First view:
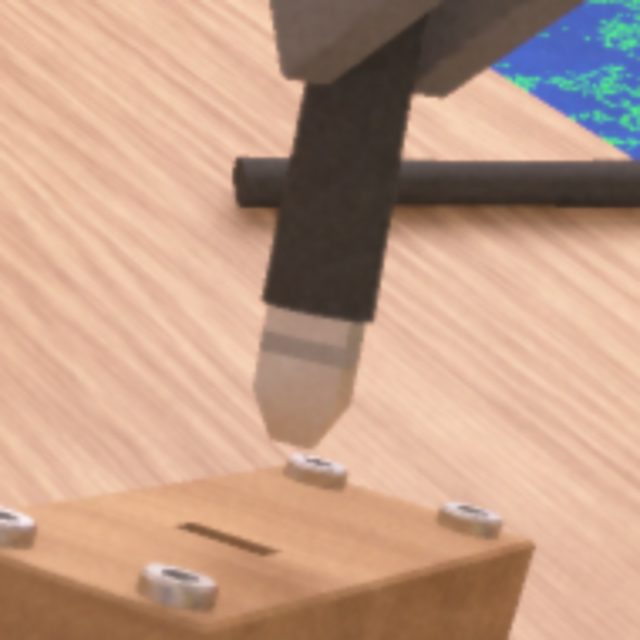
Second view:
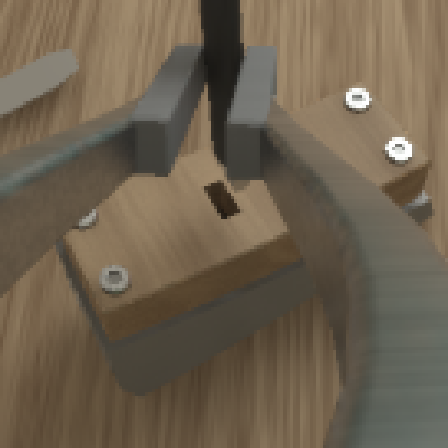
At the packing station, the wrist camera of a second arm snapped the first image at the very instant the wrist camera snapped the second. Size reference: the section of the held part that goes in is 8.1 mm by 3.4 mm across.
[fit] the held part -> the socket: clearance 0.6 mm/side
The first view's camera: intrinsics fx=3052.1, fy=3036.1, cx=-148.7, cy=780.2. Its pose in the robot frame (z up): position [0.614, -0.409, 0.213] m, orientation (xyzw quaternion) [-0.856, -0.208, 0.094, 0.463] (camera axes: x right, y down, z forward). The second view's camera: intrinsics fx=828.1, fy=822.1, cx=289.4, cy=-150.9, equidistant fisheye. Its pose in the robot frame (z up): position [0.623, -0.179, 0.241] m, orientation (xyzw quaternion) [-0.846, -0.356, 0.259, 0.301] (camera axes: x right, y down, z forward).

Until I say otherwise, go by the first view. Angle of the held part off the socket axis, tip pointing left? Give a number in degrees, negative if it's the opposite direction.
-4

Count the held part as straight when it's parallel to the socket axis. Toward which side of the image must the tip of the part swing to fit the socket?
Left

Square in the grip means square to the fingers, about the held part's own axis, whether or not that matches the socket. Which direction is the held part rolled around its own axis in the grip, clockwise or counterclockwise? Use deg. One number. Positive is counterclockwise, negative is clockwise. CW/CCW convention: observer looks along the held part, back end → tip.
29

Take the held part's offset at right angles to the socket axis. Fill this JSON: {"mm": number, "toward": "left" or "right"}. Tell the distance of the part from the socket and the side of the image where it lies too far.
{"mm": 3.4, "toward": "right"}
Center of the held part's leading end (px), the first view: [292, 443]
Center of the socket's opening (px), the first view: [227, 539]
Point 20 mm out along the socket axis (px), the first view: [283, 321]
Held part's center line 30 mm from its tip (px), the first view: [356, 101]
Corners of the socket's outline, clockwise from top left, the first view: [171, 526], [192, 522], [283, 552], [263, 556]
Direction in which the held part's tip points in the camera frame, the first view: [-0.14, 0.95, 0.29]
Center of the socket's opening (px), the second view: [221, 199]
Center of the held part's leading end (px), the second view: [234, 184]
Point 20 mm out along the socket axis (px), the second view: [221, 148]
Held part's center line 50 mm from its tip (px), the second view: [220, 7]
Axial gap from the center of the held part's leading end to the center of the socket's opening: 9.7 mm
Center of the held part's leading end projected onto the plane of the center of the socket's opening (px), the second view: [234, 208]
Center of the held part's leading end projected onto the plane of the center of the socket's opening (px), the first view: [265, 548]

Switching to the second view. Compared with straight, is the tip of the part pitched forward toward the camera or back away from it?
The tip is pitched forward toward the camera.

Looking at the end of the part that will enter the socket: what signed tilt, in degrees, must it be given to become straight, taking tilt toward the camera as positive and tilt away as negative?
-3°
